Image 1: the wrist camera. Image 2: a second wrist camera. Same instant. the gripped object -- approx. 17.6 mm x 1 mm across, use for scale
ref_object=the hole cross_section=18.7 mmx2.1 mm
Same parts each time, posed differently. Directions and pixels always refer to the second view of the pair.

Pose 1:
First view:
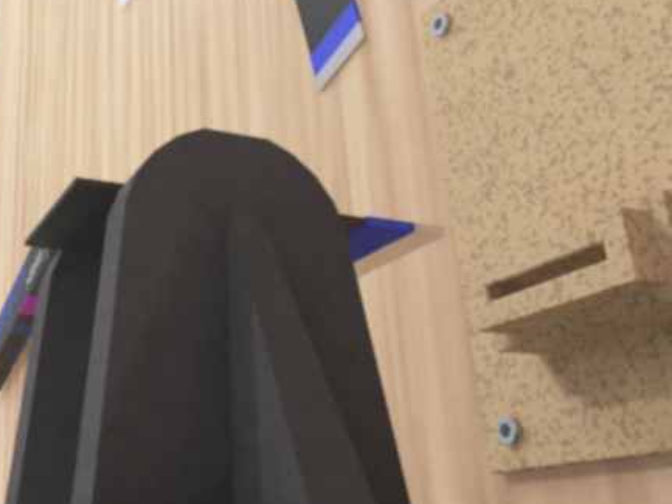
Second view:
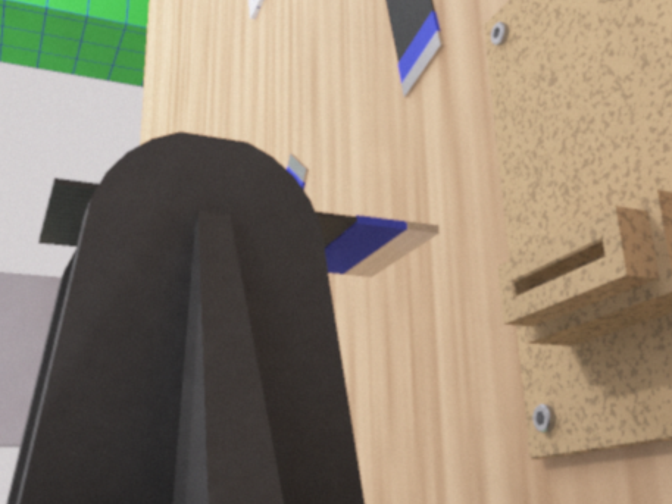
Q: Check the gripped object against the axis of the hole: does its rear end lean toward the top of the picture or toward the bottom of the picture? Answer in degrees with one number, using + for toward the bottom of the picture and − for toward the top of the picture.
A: 0

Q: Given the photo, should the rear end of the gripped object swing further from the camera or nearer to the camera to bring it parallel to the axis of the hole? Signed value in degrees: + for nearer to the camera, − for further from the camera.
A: 0

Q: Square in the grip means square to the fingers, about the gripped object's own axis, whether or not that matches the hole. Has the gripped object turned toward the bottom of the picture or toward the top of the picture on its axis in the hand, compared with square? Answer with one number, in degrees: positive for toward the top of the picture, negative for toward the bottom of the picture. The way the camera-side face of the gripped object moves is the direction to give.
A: 0

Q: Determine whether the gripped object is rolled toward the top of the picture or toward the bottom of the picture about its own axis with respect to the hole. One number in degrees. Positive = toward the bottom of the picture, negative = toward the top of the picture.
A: 0

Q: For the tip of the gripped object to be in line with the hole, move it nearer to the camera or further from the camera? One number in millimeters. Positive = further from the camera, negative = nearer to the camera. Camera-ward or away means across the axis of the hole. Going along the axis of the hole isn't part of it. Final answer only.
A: 0.0

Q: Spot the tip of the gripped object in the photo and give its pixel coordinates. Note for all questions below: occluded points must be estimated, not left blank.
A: (402, 253)

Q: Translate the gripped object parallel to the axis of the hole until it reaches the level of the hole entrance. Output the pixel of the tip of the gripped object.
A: (554, 270)

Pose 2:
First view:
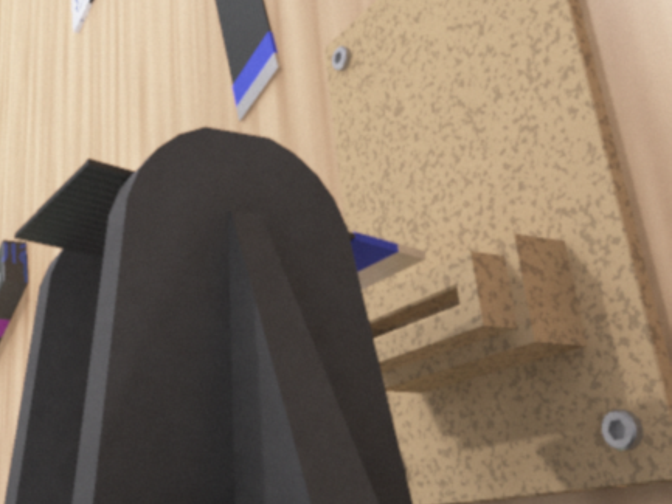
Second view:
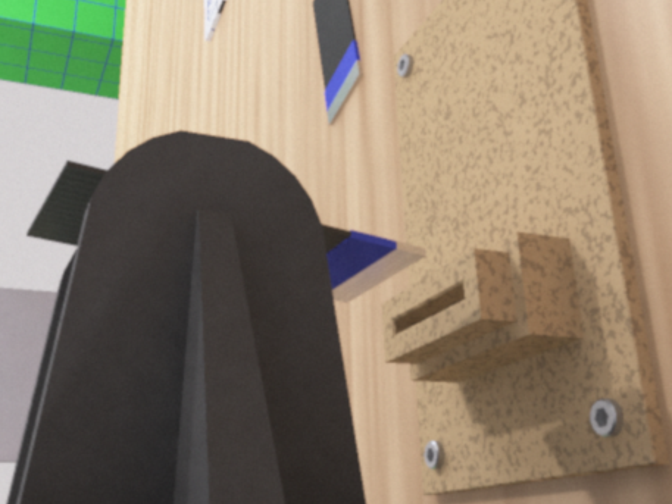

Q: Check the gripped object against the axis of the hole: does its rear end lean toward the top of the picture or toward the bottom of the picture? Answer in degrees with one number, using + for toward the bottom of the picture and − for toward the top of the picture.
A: -6

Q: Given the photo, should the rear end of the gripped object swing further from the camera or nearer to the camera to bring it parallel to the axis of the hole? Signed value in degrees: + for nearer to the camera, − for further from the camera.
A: -5

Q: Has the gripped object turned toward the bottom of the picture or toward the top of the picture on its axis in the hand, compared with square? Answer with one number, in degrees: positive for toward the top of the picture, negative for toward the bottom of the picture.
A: 5

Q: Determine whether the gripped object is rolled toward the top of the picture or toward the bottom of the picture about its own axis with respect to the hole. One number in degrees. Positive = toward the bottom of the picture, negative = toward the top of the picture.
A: -3

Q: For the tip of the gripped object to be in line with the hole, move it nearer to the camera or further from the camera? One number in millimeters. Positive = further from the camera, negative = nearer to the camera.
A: 3.4

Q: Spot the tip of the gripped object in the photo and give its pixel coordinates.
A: (383, 277)

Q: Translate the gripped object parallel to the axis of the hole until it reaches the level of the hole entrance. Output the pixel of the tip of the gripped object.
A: (440, 282)

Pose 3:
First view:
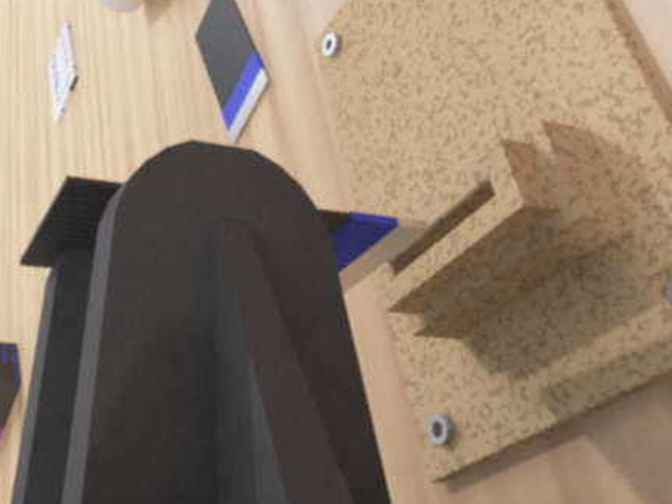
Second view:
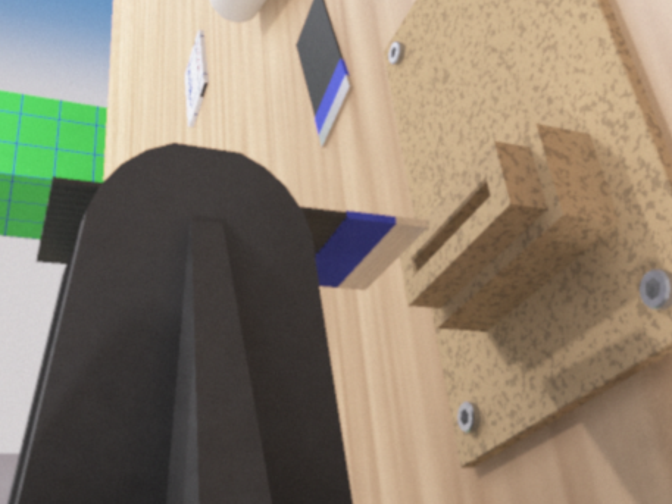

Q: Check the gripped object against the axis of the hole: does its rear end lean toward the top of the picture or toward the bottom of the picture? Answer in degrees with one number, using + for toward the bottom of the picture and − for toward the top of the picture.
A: 0

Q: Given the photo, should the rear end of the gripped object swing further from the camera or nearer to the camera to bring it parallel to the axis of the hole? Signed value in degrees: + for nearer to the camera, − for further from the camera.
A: 0

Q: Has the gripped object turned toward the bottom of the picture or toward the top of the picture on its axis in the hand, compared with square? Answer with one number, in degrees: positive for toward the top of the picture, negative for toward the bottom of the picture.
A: 9

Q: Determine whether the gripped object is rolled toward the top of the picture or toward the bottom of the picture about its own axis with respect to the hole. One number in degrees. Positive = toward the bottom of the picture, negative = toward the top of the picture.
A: 3

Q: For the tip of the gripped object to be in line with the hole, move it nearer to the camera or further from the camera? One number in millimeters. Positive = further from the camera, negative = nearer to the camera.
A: -2.0

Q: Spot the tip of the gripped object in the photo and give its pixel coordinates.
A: (394, 257)

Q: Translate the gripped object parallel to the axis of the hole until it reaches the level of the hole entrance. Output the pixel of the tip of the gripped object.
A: (436, 262)
